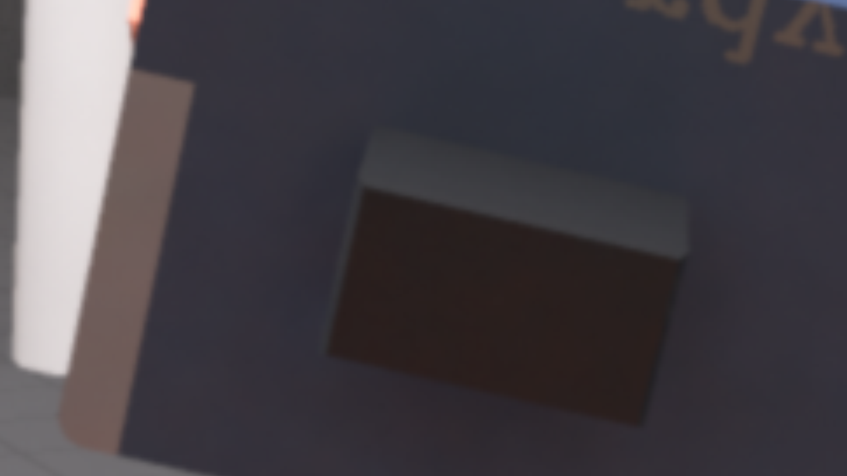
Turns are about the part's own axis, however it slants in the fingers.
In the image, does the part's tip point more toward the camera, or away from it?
toward
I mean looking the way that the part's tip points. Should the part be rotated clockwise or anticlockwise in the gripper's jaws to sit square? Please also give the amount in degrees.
11° clockwise
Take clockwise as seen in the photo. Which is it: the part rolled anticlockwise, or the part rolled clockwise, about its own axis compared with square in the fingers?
clockwise
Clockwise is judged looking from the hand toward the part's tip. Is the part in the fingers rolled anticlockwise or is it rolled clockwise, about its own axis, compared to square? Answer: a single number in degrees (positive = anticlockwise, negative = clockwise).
+11
